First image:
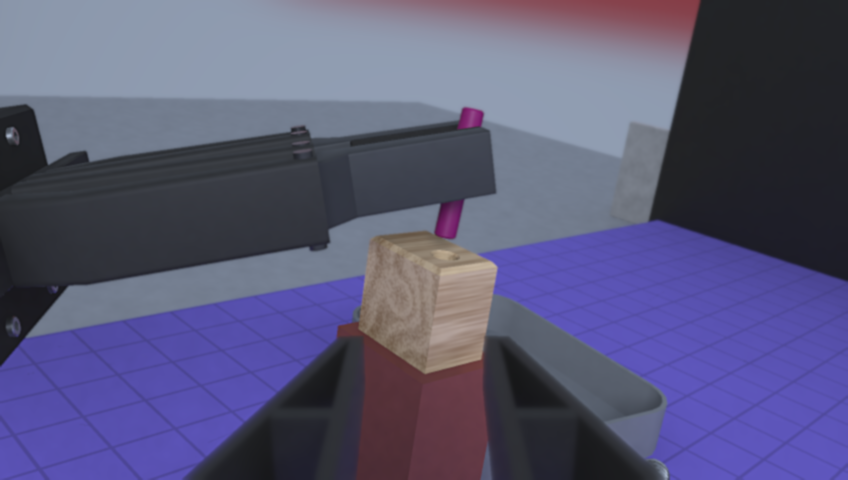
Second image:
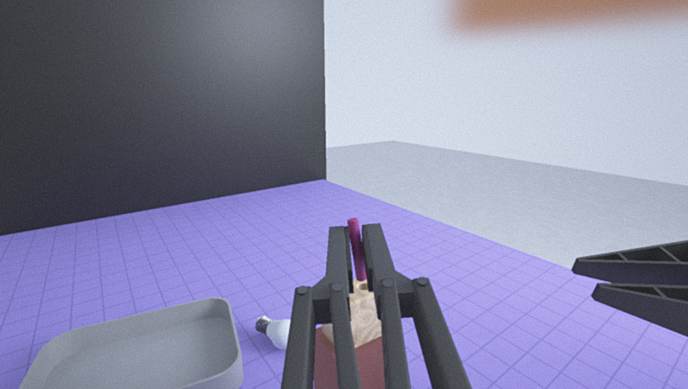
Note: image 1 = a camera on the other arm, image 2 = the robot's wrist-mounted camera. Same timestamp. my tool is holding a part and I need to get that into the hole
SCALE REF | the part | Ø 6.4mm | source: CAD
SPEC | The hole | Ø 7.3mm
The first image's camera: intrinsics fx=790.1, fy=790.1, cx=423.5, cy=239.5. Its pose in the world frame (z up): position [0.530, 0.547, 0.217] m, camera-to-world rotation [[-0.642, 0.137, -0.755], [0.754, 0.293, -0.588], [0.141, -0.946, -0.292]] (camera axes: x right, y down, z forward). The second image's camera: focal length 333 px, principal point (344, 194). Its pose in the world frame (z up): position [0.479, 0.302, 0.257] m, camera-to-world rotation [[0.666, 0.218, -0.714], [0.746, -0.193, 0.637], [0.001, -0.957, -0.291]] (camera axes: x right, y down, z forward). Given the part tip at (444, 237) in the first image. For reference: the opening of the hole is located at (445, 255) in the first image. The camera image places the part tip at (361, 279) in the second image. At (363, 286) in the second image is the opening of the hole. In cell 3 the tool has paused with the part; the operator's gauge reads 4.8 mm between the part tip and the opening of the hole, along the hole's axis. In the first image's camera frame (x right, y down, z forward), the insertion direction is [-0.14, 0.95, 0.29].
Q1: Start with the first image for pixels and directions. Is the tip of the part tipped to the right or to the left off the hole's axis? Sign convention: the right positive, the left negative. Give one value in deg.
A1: -4

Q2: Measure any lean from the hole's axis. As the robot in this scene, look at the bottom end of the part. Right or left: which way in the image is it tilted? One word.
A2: left

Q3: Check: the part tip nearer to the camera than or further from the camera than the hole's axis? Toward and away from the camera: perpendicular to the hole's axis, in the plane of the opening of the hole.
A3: Further

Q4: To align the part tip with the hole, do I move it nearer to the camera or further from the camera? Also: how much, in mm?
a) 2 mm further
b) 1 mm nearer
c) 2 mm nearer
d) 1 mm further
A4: b

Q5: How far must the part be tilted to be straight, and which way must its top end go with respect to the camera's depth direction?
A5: 10 degrees, top end toward the camera

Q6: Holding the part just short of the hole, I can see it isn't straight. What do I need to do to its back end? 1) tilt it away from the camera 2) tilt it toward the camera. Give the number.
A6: 2

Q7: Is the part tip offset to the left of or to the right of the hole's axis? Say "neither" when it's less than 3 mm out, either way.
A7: neither

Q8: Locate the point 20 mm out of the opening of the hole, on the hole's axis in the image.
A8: (455, 186)

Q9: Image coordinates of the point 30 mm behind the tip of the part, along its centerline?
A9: (468, 131)

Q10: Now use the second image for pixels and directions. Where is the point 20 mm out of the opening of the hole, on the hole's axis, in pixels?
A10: (364, 254)

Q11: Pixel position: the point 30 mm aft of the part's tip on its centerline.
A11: (354, 229)

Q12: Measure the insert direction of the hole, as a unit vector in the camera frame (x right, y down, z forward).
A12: [0.00, 0.96, 0.29]

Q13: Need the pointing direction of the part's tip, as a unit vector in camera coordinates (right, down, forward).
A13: [0.15, 0.97, 0.19]

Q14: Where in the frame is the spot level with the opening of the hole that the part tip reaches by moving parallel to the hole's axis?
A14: (361, 286)

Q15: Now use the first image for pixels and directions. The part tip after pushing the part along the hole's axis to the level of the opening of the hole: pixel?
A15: (441, 253)
